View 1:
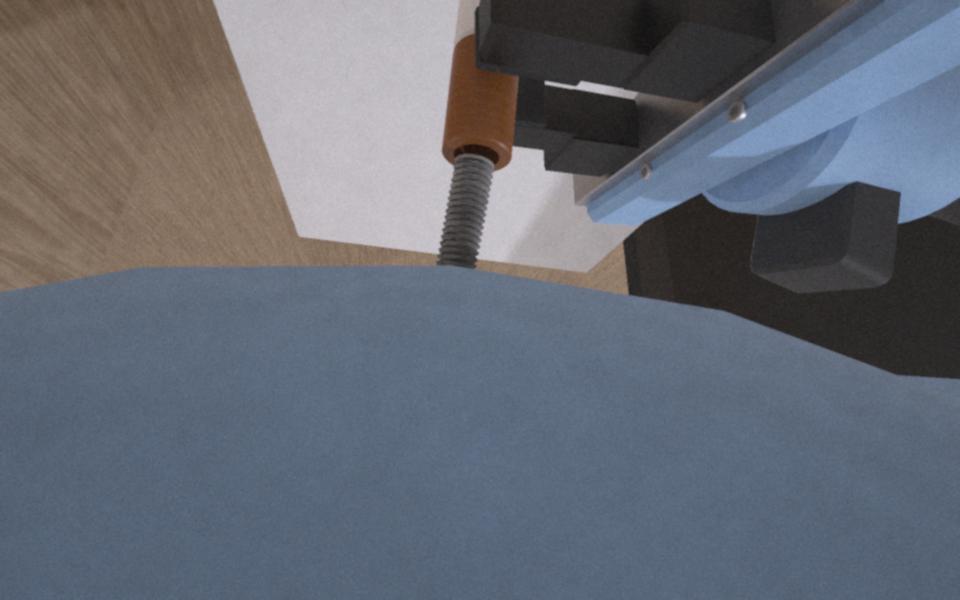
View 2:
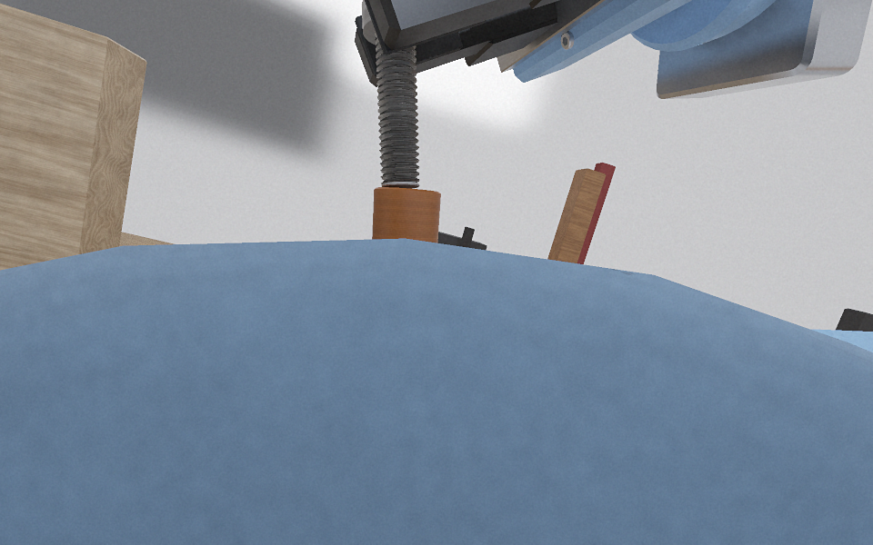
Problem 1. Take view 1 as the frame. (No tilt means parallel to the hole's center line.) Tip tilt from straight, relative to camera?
4° toward the camera.
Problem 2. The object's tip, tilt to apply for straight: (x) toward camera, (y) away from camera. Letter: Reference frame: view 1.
y
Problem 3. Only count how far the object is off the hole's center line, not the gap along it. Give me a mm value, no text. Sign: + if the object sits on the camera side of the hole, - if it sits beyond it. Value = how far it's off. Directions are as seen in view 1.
-2
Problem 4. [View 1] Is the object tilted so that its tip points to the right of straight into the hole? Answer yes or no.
yes
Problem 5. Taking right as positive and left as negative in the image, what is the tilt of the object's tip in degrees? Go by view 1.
4°
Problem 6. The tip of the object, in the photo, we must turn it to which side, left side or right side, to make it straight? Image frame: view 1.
left
